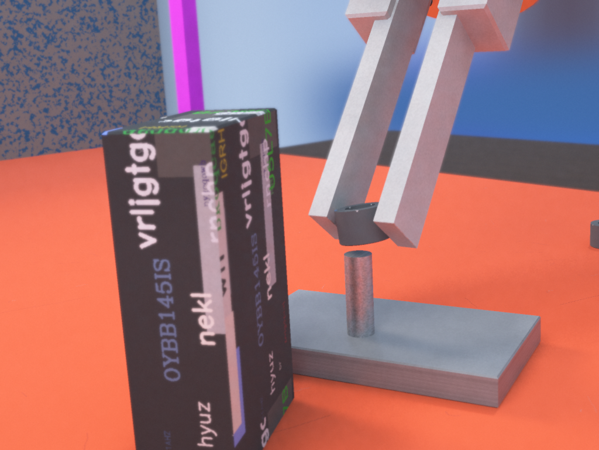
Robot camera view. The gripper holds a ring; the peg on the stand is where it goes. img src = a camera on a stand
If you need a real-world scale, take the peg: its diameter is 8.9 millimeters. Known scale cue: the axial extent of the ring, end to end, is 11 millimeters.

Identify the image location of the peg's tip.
x=357, y=253

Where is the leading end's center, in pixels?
x=365, y=240

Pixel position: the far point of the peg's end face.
x=357, y=250

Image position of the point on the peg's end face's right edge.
x=371, y=253

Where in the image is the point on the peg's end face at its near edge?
x=357, y=257

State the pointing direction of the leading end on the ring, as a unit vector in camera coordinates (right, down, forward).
[0.16, 0.98, 0.13]

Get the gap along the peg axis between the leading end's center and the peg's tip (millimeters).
3

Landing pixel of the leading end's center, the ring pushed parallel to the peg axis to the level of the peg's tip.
x=365, y=250

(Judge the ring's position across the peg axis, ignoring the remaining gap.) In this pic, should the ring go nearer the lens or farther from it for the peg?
Nearer

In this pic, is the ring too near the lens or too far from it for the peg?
Too far

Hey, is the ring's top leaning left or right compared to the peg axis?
Left

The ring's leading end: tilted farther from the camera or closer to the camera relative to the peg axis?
Closer

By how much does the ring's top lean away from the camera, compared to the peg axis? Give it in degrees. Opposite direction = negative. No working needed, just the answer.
5
